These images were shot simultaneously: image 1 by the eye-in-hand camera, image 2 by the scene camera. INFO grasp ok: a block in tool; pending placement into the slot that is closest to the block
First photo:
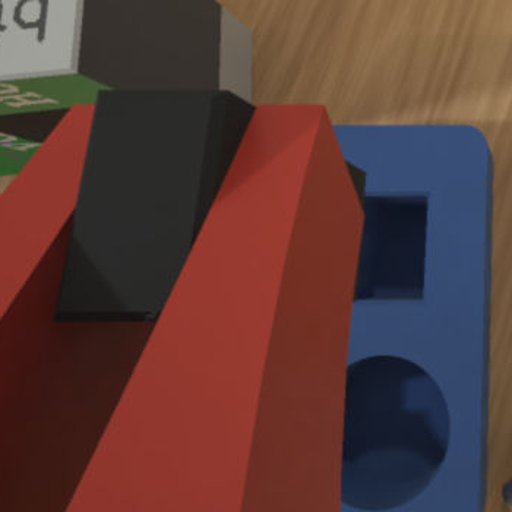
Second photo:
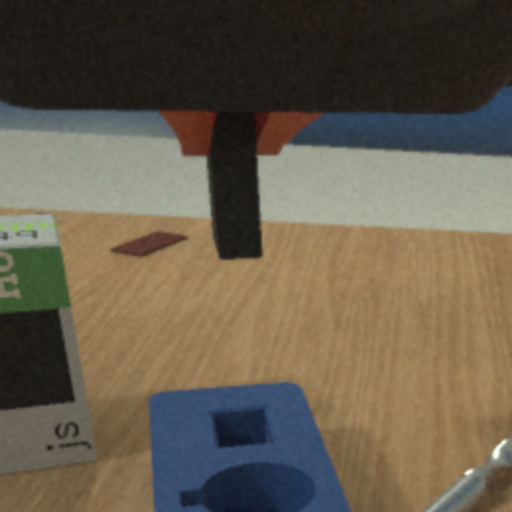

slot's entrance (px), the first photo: (390, 246)
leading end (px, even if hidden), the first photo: (326, 235)
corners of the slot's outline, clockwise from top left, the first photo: (360, 195), (427, 195), (422, 300), (352, 300)
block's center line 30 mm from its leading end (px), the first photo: (208, 212)
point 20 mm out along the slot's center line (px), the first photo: (363, 241)
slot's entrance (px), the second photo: (242, 425)
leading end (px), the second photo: (237, 249)
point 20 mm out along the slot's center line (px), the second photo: (237, 349)
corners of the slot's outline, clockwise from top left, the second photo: (212, 410), (264, 406), (274, 441), (219, 446)
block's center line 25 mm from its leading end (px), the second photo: (229, 129)
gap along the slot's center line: 43.6 mm
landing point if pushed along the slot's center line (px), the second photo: (249, 425)
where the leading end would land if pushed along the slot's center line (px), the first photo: (398, 249)
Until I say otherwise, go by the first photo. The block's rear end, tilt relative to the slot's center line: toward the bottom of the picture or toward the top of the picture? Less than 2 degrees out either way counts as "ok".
ok
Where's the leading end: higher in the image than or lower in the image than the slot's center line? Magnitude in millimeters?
lower, 0.5 mm
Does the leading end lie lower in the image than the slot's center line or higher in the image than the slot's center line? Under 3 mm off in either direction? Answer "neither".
neither
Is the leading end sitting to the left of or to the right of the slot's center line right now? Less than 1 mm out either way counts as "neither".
right
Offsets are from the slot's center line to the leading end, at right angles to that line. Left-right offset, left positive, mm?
-1.5 mm
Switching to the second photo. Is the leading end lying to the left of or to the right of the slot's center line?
right
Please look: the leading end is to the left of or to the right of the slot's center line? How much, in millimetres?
right, 1.6 mm
